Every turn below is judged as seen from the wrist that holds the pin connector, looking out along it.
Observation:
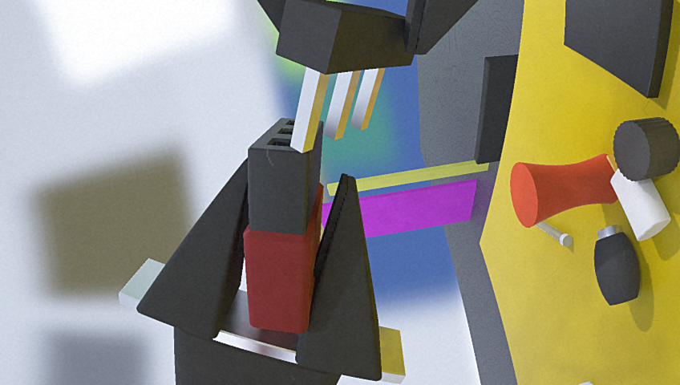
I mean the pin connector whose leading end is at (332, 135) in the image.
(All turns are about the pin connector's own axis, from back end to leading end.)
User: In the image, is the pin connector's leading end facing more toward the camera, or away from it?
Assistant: away
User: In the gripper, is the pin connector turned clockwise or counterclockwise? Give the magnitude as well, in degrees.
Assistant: clockwise, 33°
